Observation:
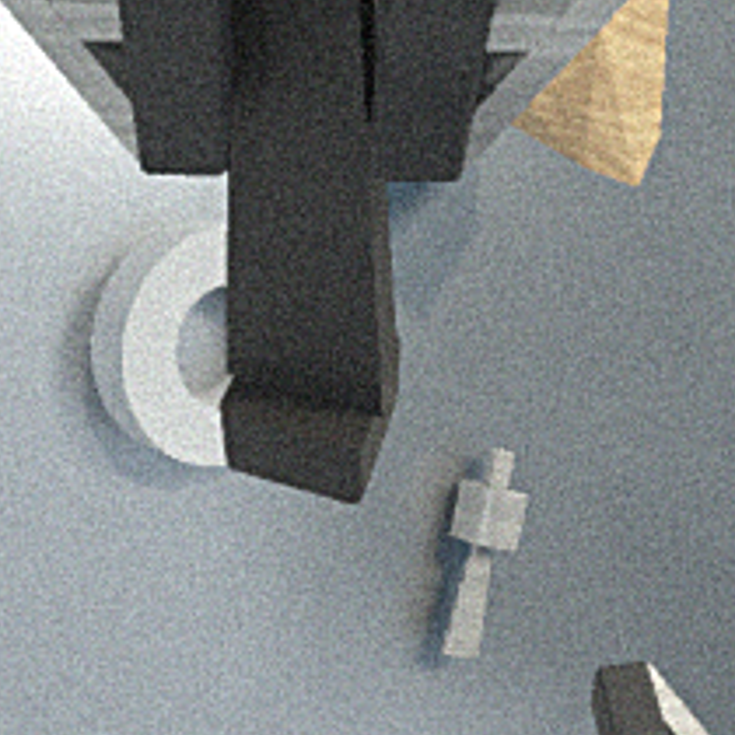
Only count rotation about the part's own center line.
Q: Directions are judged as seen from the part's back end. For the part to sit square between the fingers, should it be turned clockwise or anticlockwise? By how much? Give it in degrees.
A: Anticlockwise, 18°

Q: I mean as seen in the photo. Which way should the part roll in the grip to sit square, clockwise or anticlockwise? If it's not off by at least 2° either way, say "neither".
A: Anticlockwise

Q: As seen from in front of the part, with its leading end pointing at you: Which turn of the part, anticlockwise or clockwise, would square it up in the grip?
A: Clockwise

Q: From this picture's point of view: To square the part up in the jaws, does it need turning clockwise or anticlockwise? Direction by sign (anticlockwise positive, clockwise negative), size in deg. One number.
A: 18
